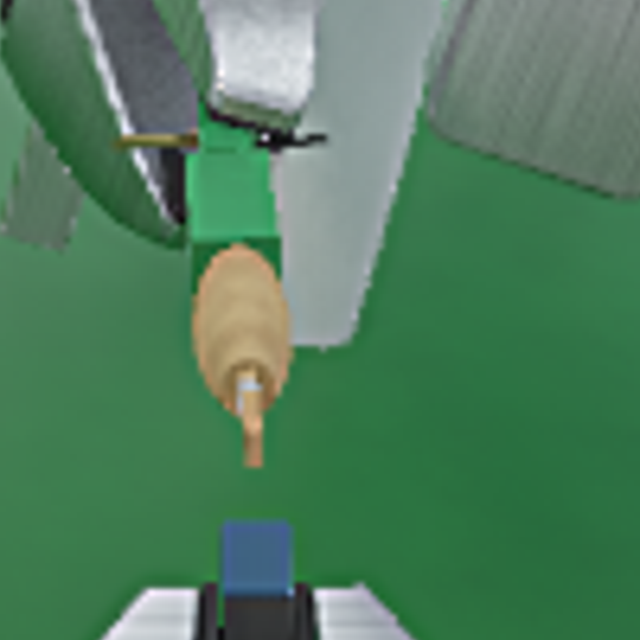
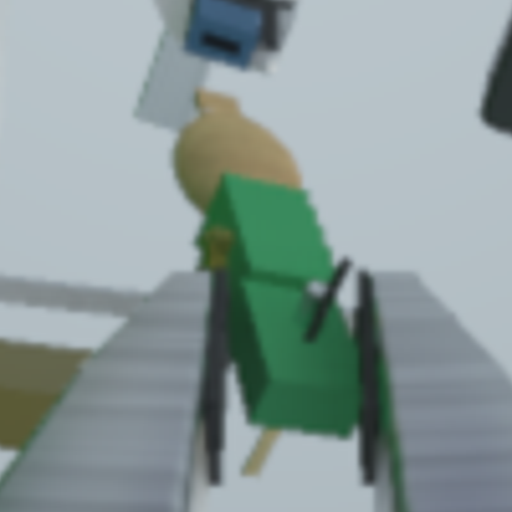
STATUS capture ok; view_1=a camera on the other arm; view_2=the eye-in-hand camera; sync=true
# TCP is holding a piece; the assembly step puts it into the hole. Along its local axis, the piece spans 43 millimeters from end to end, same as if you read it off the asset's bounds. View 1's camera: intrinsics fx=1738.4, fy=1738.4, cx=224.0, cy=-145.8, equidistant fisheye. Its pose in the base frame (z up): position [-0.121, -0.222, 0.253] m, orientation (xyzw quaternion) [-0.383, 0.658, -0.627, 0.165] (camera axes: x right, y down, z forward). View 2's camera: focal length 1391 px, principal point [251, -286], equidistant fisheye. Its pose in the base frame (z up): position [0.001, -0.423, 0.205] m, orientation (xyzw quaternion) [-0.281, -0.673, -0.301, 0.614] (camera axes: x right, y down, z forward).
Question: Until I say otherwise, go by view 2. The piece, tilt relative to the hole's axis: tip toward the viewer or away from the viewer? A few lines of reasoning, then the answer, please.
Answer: Tip at [214, 96]
30 mm back along its center line: [274, 295]
If it were straight, that would be at [198, 252]
The difference has a component of 40.1 px away from the viewer
At about 11.94 px/mm, that's 40.1 / 11.94 = 3.4 mm
Its tail end leans asin(3.4 / 30) = 7° that way, so its tip points toward the viewer
So: Toward
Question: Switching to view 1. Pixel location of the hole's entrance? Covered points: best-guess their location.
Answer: [256, 565]
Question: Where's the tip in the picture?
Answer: [254, 449]
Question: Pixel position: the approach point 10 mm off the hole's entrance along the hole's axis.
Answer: [256, 480]
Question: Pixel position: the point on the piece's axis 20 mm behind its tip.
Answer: [236, 273]
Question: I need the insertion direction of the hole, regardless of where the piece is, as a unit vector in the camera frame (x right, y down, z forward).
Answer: [-0.01, 0.22, -0.98]
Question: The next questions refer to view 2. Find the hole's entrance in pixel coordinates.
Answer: [220, 43]
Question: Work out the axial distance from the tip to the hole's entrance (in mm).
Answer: 14.2 mm
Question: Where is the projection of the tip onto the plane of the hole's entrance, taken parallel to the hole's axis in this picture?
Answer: [219, 44]
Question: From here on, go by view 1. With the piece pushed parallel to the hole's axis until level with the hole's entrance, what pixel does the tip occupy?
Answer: [254, 567]
